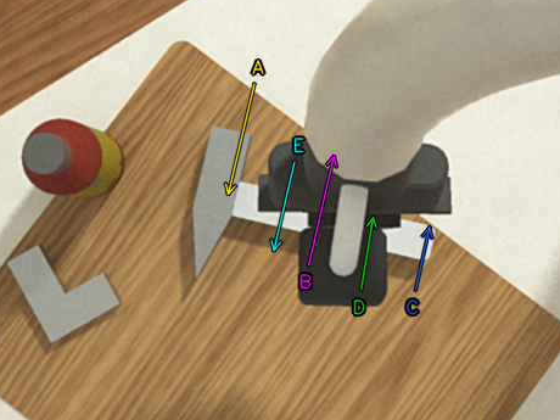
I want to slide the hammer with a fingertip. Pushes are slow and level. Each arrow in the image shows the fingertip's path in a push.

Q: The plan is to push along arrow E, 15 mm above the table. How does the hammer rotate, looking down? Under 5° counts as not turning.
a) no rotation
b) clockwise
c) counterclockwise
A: b
